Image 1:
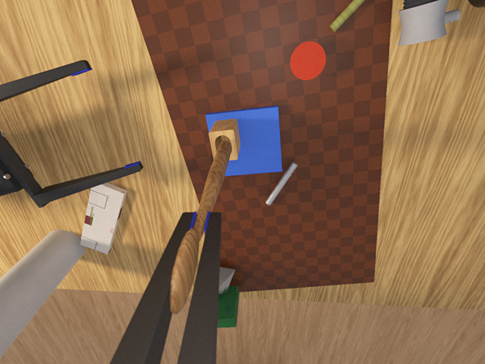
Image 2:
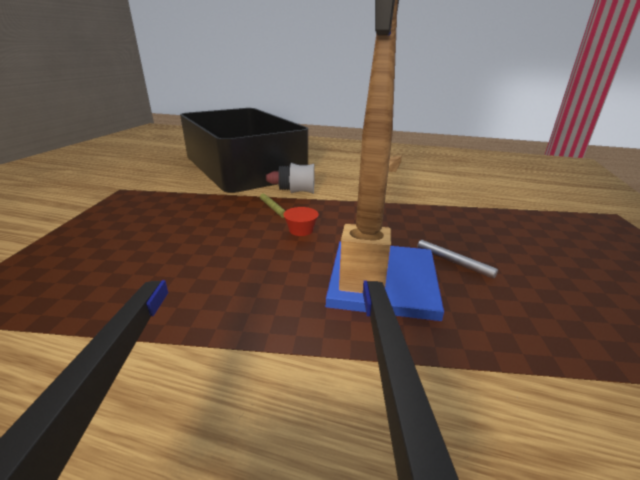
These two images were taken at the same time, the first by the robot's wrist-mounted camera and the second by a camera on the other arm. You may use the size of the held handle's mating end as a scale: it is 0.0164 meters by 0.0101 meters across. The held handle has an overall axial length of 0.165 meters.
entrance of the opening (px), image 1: [223, 146]
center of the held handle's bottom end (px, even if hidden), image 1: [226, 147]
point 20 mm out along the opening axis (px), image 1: [220, 154]
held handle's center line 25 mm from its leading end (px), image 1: [222, 158]
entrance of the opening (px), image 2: [366, 234]
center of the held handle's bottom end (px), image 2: [368, 232]
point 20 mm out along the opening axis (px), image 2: [369, 204]
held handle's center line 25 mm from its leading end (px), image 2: [371, 195]
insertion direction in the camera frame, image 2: [-0.01, 0.87, 0.49]
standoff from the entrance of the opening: 0.2 mm
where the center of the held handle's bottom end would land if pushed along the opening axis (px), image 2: [368, 232]
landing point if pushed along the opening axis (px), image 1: [226, 147]

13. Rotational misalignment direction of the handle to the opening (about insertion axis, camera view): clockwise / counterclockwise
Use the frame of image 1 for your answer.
clockwise

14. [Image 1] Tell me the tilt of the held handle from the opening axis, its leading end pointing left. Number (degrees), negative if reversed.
0

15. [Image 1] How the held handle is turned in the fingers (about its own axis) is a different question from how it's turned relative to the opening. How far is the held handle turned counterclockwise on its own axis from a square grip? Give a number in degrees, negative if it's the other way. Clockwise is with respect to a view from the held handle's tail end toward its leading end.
0

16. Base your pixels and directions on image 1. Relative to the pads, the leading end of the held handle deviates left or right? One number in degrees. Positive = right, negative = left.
4

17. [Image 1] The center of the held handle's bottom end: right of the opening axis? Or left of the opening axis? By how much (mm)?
2.5 mm right

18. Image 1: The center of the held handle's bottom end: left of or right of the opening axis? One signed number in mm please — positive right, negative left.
2.5
